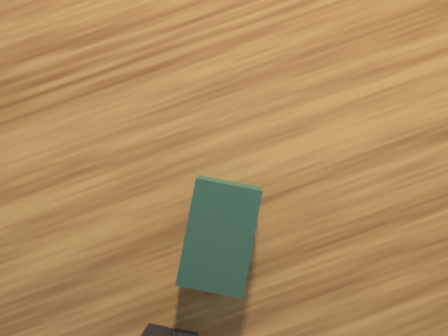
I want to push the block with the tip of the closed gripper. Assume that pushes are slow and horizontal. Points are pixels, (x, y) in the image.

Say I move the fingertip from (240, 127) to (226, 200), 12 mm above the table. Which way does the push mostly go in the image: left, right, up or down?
down

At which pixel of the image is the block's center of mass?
(219, 233)

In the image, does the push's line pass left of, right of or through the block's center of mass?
Through it

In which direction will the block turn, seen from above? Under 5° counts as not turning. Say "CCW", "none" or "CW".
none
